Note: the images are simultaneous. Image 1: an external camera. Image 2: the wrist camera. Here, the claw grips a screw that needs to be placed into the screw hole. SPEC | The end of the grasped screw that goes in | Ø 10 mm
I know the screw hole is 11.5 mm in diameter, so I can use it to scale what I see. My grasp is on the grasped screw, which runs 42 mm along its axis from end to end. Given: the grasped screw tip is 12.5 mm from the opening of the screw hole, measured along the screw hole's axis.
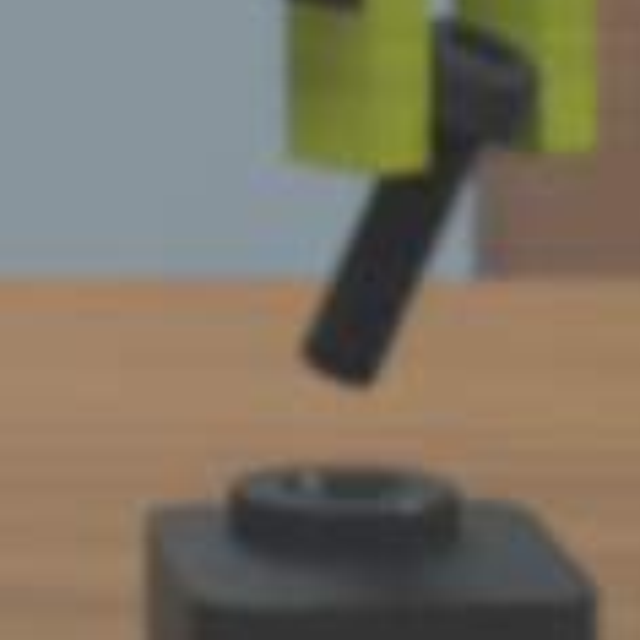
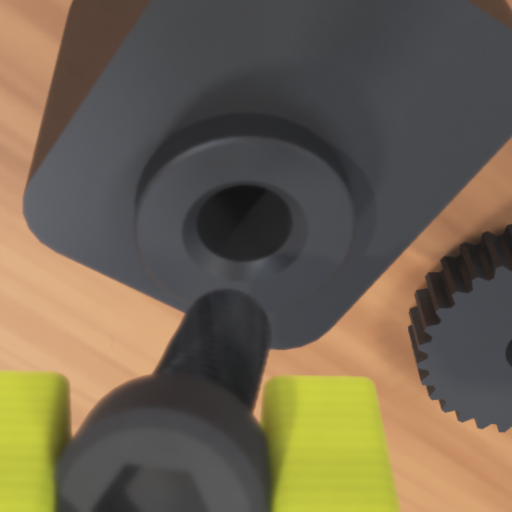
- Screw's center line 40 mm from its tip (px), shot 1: (474, 63)
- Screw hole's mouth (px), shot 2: (245, 232)
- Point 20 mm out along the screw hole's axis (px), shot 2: (253, 352)
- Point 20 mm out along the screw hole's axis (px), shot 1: (343, 309)
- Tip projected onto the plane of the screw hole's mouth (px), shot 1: (336, 476)
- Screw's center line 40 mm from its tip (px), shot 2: (159, 506)
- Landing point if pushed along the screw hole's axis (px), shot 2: (224, 259)
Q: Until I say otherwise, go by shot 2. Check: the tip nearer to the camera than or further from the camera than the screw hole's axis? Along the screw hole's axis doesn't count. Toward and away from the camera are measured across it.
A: Further
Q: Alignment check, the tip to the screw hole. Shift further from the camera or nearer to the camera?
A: Nearer
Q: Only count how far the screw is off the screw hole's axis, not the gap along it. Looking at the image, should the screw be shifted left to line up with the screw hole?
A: No
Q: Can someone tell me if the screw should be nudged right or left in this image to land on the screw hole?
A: It should be nudged right.
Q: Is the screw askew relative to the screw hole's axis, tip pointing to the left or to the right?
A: Right
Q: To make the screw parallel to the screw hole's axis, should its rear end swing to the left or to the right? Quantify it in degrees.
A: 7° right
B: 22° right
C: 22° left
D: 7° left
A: A
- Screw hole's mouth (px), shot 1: (343, 485)
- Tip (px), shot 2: (227, 330)
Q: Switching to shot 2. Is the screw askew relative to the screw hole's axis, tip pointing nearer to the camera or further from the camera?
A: Further
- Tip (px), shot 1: (336, 367)
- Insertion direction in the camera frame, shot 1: [0.00, 1.00, 0.03]
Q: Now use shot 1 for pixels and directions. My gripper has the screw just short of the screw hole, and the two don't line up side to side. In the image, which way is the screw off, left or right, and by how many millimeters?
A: Left, 0.8 mm
